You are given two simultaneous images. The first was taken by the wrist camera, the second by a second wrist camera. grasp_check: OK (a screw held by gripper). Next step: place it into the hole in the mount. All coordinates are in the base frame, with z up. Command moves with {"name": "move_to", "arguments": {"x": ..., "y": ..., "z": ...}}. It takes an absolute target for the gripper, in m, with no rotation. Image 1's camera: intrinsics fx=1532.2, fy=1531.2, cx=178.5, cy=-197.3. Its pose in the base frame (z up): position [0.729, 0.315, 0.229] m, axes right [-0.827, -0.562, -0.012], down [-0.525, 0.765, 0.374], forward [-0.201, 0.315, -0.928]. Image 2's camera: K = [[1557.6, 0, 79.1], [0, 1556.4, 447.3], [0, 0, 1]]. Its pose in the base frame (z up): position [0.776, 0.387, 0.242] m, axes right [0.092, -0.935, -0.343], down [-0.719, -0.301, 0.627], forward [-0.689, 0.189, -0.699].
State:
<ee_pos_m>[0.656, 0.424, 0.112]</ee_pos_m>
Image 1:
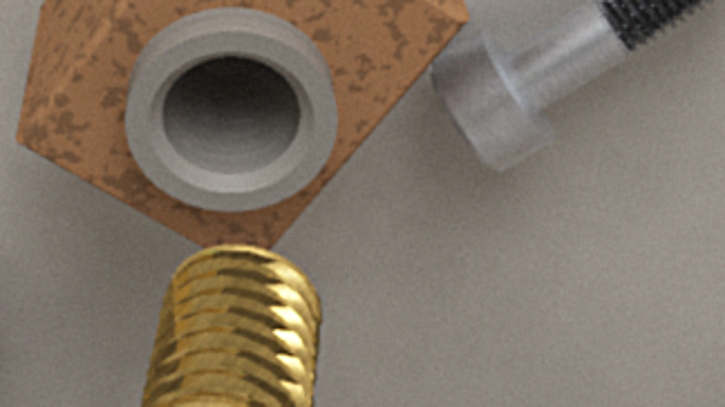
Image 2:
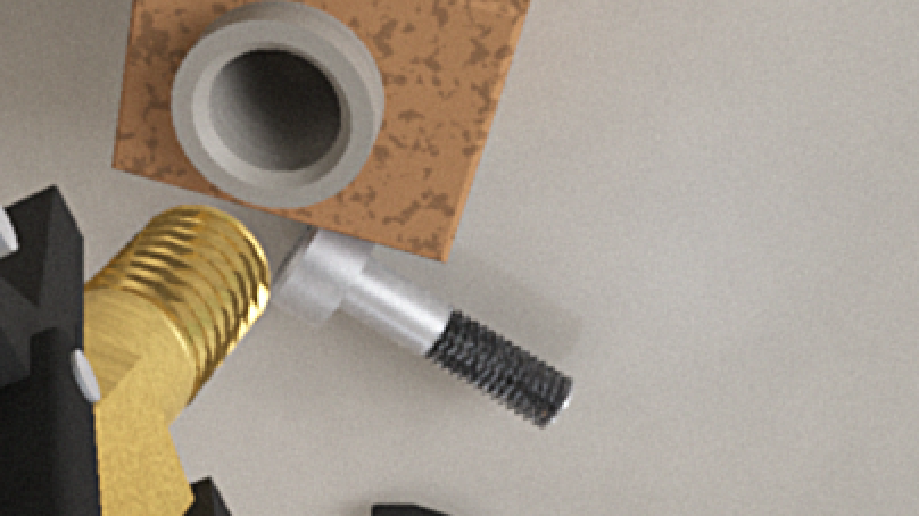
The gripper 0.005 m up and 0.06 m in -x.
{"name": "move_to", "arguments": {"x": 0.596, "y": 0.424, "z": 0.117}}
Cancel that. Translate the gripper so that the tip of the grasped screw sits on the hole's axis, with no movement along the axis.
{"name": "move_to", "arguments": {"x": 0.656, "y": 0.426, "z": 0.112}}
